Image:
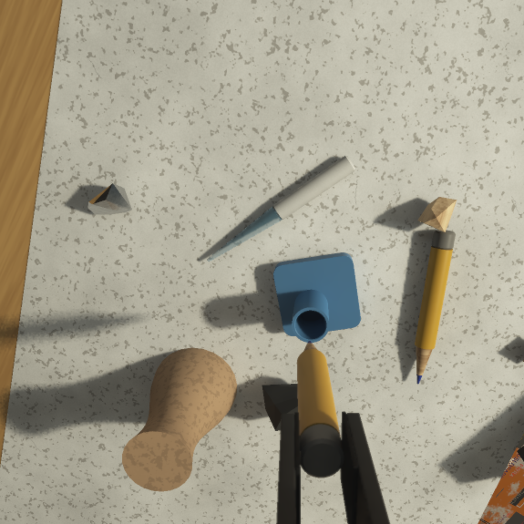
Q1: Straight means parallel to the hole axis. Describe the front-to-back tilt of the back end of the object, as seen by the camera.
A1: Leaning toward the camera

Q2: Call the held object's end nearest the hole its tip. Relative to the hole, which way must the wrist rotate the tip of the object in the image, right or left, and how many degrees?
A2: Right, 3 degrees

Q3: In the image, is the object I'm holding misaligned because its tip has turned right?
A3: No

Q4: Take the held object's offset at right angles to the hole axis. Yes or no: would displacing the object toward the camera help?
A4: No
